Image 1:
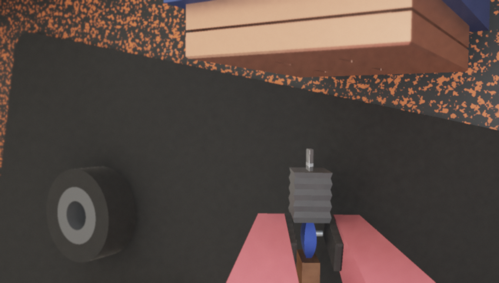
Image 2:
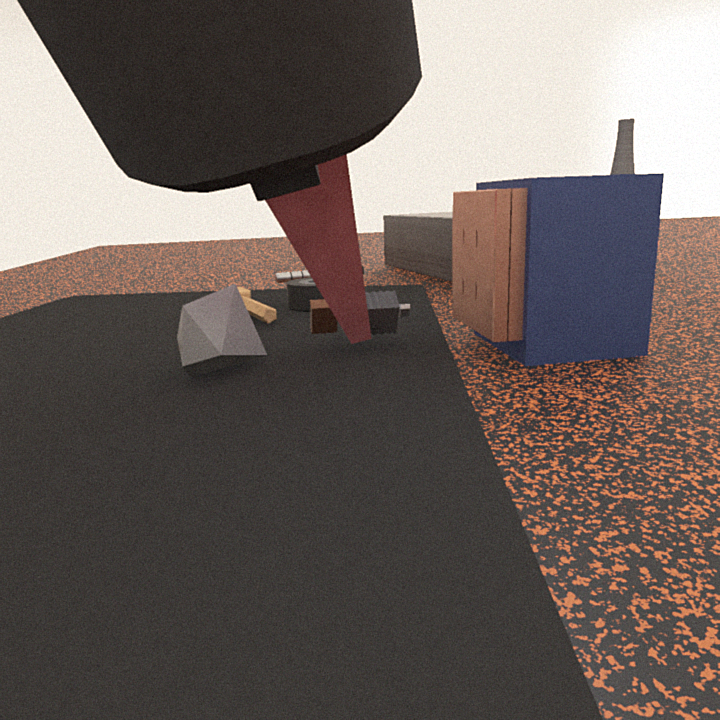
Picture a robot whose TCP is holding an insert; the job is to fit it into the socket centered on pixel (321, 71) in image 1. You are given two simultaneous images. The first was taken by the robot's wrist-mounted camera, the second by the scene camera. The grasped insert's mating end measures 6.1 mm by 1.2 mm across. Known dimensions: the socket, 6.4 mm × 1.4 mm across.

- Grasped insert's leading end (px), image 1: (310, 149)
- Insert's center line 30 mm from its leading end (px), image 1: (307, 268)
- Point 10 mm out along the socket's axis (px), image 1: (321, 115)
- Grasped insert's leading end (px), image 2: (409, 311)
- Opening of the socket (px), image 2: (463, 286)
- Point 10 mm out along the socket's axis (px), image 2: (435, 287)
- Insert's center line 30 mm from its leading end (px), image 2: (327, 316)
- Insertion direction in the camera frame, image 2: [0.99, -0.08, 0.15]
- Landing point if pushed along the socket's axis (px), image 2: (457, 307)
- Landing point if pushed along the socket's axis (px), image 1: (311, 75)
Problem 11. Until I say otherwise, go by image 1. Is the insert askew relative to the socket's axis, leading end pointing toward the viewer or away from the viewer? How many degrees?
0°
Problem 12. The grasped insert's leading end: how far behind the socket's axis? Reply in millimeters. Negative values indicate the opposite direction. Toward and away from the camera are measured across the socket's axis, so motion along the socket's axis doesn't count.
+11.1
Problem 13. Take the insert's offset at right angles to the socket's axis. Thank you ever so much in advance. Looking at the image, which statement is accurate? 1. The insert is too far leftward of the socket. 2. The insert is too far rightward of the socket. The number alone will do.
1
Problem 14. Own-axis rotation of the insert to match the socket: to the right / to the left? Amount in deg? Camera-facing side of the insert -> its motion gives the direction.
Left, 33°
